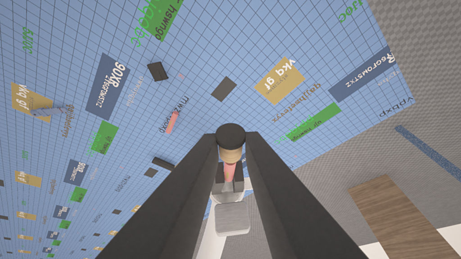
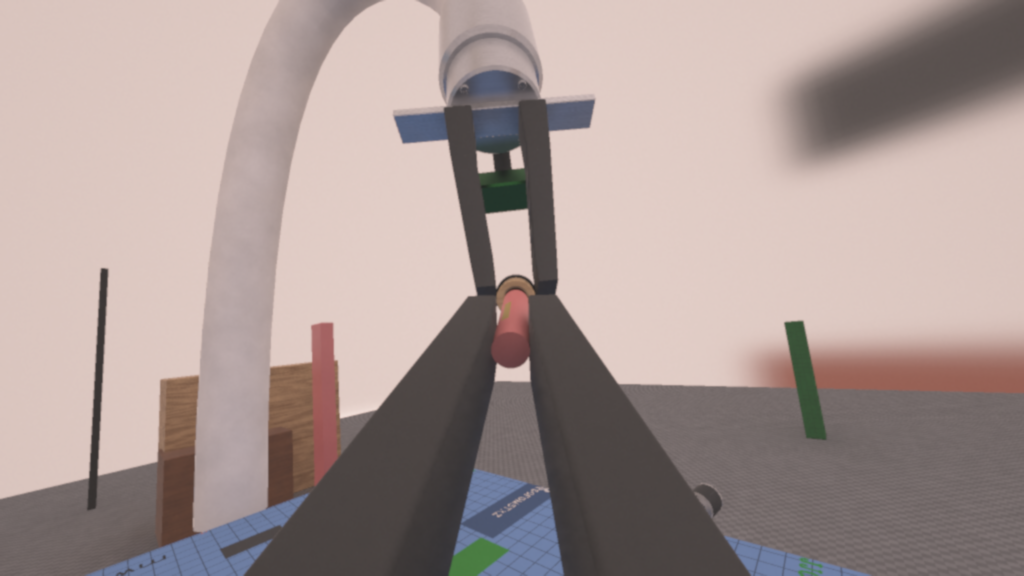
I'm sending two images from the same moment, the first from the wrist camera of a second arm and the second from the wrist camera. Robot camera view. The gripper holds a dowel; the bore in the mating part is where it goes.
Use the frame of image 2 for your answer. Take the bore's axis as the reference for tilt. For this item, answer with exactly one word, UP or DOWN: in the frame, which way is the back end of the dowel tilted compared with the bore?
DOWN
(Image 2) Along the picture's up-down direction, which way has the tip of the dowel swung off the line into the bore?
Upward
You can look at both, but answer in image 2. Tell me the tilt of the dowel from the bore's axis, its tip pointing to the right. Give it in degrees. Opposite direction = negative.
+1
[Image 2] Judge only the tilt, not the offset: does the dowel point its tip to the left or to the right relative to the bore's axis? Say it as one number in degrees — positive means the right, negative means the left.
+1
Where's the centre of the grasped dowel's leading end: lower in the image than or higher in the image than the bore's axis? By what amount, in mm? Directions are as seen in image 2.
0 mm
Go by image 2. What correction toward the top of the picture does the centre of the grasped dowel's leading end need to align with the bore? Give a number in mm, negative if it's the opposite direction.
0
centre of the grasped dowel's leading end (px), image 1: (230, 159)
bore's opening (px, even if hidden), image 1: (230, 153)
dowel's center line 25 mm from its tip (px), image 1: (229, 169)
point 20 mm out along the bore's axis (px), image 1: (230, 165)
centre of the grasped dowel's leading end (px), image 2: (515, 301)
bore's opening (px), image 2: (515, 299)
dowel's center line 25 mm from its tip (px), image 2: (513, 319)
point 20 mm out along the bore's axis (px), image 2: (515, 305)
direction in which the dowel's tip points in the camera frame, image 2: [0.04, -0.19, 0.98]
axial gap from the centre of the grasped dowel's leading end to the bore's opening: 10 mm
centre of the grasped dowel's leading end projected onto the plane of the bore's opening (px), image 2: (516, 299)
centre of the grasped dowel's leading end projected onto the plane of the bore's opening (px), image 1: (230, 153)
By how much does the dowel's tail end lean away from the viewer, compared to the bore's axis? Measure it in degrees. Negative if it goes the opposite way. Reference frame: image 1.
+7
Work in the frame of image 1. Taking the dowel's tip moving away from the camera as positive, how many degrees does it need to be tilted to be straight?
7°
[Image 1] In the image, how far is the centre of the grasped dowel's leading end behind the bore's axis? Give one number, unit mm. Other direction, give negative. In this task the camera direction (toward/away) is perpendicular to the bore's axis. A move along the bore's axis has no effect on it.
0
